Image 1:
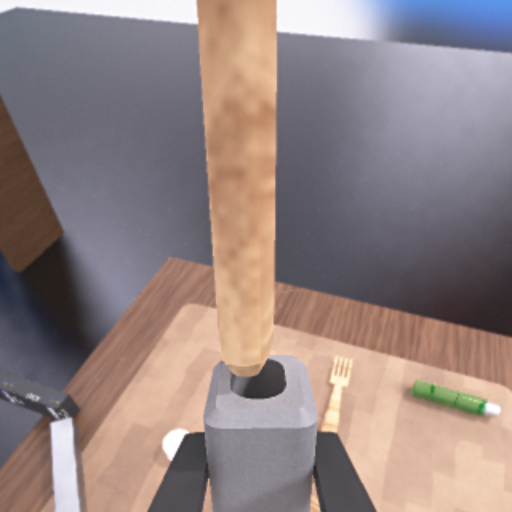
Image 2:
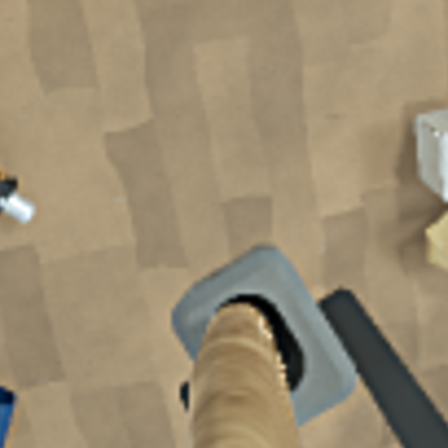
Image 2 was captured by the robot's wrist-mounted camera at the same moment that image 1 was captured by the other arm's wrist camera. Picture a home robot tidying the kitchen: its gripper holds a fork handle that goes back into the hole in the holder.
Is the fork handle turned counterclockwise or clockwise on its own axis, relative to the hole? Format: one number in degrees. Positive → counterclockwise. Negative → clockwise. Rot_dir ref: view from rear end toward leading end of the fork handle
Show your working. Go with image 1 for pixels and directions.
Across its leading end, its midline runs from [235, 364] to [261, 367]
Matched to the hole, that would run from [234, 366] to [262, 365]
So it's rolled about 11° clockwise
Final answer: -11

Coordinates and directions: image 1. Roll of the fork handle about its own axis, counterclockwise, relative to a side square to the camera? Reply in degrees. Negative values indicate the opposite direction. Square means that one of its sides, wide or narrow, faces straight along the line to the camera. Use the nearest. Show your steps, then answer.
Across its leading end, its midline runs from [235, 364] to [261, 367]
Square to the camera, that would run from [234, 366] to [262, 365]
So it's rolled about 13° clockwise
Final answer: -13
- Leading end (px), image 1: [248, 366]
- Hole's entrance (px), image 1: [258, 376]
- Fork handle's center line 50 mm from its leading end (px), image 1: [240, 50]
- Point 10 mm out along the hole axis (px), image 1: [257, 331]
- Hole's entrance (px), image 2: [258, 347]
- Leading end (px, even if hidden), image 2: [245, 352]
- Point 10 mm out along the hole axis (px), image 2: [259, 355]
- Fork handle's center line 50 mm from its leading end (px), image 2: [245, 413]
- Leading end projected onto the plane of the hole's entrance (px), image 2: [245, 350]
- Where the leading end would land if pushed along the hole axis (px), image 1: [248, 375]

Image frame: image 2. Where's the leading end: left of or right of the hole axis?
Left

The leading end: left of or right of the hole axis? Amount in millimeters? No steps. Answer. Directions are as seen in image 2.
Left, 2.0 mm
